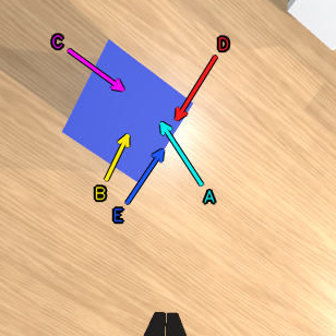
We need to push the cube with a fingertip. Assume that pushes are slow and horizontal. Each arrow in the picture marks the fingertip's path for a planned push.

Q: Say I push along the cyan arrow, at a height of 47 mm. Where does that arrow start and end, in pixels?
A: From [201, 184] to [161, 123]

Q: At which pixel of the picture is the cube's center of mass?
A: [132, 119]

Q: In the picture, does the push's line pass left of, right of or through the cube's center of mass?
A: Right of it

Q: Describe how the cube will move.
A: It slides, and turns counterclockwise by about 20° (seen from above).
